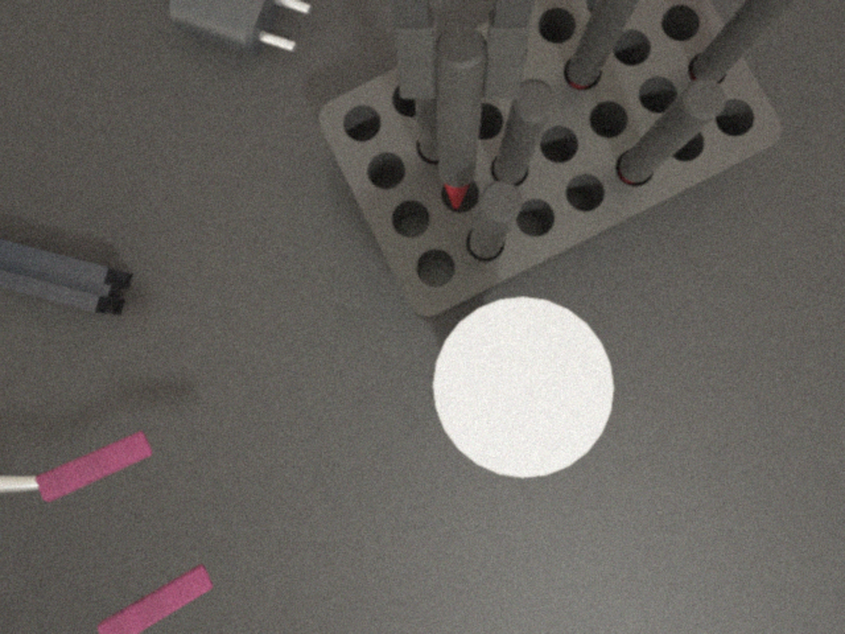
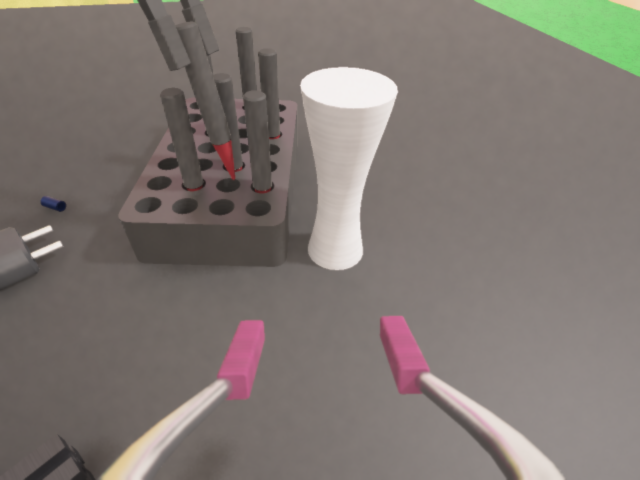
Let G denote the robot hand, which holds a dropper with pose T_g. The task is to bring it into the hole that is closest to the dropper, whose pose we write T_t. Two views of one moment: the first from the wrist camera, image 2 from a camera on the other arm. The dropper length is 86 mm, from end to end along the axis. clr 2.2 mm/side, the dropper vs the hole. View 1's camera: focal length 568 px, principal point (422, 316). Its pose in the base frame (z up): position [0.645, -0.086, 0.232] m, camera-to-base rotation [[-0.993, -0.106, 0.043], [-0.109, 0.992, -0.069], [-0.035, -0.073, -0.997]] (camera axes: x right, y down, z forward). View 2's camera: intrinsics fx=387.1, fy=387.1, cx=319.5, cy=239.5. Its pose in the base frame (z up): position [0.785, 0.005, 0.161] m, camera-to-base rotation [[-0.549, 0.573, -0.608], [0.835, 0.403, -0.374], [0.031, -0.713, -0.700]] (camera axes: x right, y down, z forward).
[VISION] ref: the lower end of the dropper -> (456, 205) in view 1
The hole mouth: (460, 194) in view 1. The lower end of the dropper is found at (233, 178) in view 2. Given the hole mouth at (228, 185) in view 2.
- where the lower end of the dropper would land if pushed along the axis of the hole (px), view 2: (235, 189)
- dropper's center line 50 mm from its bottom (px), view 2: (207, 98)
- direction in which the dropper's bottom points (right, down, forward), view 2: [0.14, 0.76, 0.64]

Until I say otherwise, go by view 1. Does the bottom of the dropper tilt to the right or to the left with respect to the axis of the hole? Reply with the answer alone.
right

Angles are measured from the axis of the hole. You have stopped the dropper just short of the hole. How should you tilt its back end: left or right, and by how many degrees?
Right, 2°
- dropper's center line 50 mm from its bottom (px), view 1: (458, 130)
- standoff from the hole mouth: 8.8 mm

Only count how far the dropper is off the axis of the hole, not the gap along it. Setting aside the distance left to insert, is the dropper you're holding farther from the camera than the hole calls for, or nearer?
Nearer

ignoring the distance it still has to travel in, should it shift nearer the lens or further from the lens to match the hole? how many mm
further from the lens, 7.2 mm
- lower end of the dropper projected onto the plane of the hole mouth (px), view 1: (455, 211)
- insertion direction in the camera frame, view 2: [-0.03, 0.71, 0.70]

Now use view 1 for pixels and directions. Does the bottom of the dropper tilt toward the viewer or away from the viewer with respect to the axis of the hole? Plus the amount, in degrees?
toward, 10 degrees
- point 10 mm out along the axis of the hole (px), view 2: (226, 172)

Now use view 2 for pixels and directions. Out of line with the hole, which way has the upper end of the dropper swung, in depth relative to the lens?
Away from the lens

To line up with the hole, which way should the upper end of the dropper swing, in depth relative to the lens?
Toward the lens
